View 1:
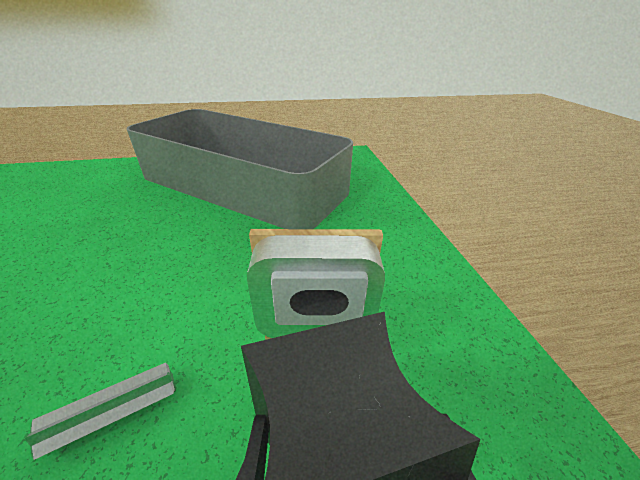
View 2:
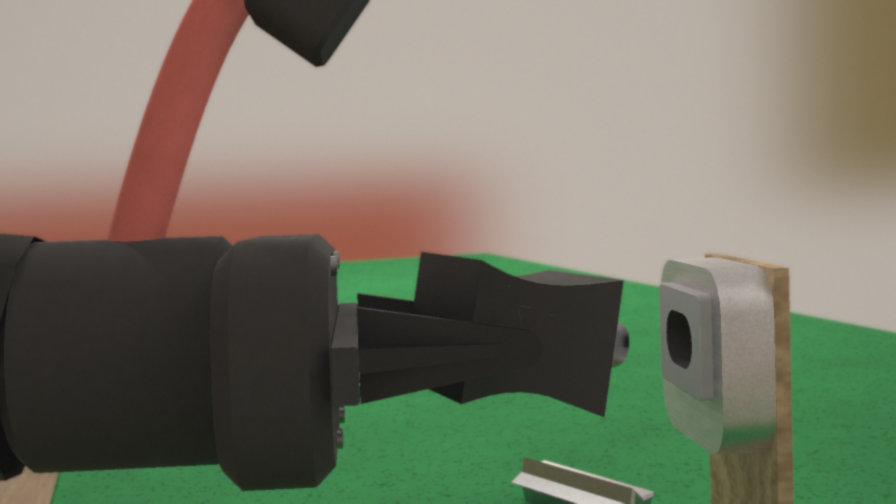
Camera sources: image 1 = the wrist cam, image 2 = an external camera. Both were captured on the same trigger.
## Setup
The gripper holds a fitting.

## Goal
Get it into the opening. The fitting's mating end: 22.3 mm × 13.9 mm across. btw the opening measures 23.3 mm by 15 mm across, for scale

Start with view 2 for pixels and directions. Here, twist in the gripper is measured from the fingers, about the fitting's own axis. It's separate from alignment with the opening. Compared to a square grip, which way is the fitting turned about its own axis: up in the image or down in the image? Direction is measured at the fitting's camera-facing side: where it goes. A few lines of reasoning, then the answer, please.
Across its tip, its midline runs from (609,364) to (614,322)
Square in the fingers, that would run from (608,363) to (615,322)
So it's rolled about 2° up in the image
So: up
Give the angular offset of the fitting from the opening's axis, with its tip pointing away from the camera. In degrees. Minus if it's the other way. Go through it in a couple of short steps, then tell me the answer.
If it were straight, the fitting would be seen about 77° from end-on
It's seen about 60° from end-on
Its tail end leans 77 - 60 = 17° toward the camera, so its tip points away from the camera
So: +17
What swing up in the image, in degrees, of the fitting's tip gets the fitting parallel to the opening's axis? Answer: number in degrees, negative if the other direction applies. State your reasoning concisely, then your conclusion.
Tip at (611,343)
20 mm back along its center line: (547,335)
If it were straight, that would be at (540,347)
The difference has a component of 11.2 px up in the image
At about 3.71 px/mm, that's 11.2 / 3.71 = 3.0 mm
Its tail end leans asin(3.0 / 20) = 9° that way, so its tip points down in the image
So: +9
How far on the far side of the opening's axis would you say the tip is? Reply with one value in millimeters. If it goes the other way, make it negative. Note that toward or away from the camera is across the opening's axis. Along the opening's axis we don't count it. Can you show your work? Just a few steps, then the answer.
View 2: tip at (611,343), opening at (678,338)
View 1: tip at (310,343), opening at (319,303)
Let g be the gap along the axis, d the offset away from view 2's camera, and s the offset downward in view 2
s ≈ 0.2 mm
In view 2 it looks 18.0 mm out along the axis: 0.96 g + 0.29 d = 18.0
In view 1 it looks -3.4 mm across the axis (right is positive): -0.99 d + 0.14 s = -3.4
Solving: g = 17.7 mm, d = 3.5 mm
So: +3.5
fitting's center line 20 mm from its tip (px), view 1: (327,393)
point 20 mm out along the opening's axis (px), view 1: (319,348)
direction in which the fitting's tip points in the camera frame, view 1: [-0.28, -0.41, 0.87]
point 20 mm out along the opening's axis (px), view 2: (606,342)
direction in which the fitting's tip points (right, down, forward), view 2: [0.92, 0.13, 0.36]
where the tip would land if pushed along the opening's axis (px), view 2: (675,339)
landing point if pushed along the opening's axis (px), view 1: (310,304)
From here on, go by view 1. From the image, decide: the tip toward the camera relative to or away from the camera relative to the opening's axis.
away
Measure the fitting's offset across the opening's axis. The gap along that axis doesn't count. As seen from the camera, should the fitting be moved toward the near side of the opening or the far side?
near
